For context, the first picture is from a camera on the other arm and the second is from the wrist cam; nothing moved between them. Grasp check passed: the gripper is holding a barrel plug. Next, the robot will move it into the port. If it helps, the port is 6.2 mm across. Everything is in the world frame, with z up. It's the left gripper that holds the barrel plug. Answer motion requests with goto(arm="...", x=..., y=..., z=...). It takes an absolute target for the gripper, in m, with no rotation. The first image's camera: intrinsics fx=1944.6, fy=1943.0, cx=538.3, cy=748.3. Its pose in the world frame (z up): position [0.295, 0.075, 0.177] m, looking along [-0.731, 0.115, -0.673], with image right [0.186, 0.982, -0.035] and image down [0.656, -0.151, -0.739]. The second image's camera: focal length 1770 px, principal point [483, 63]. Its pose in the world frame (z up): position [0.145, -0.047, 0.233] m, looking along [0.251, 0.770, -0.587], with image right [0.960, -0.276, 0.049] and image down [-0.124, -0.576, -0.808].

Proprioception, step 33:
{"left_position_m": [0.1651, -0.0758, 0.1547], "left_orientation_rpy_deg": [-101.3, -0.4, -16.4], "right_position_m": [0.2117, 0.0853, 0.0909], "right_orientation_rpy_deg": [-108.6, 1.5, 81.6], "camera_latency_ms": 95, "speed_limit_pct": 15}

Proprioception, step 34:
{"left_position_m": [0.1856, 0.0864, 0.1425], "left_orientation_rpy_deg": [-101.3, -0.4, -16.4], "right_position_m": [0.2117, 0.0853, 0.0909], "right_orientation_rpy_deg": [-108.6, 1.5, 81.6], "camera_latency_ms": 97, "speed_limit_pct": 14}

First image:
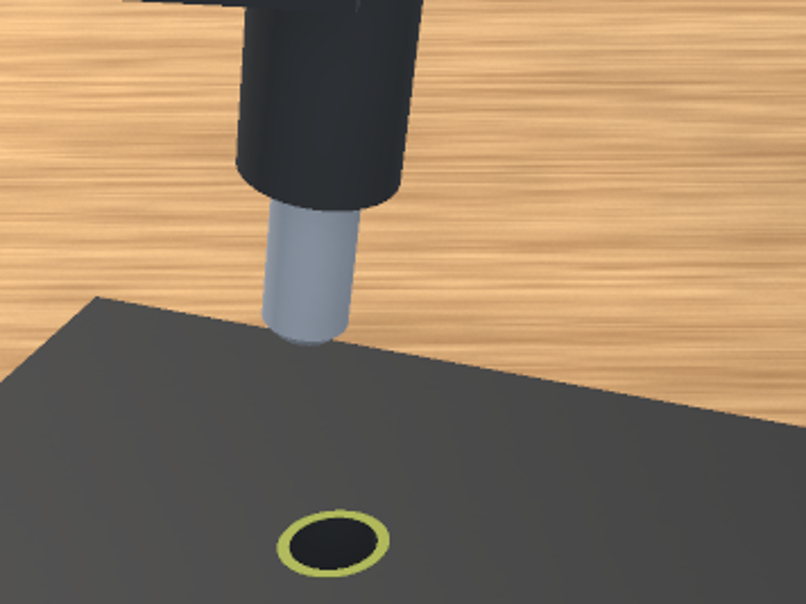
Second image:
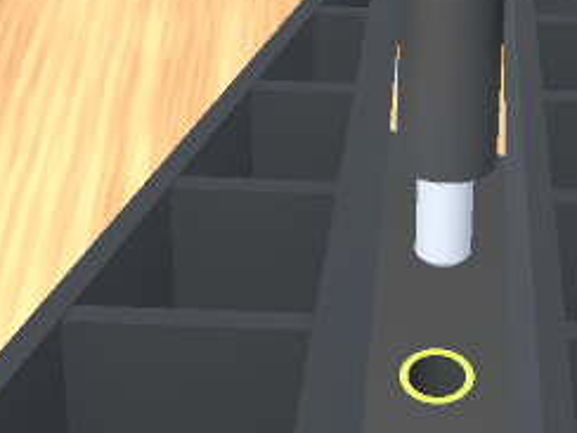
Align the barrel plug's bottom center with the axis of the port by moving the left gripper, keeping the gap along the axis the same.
goto(arm="left", x=0.1856, y=0.0865, z=0.1425)
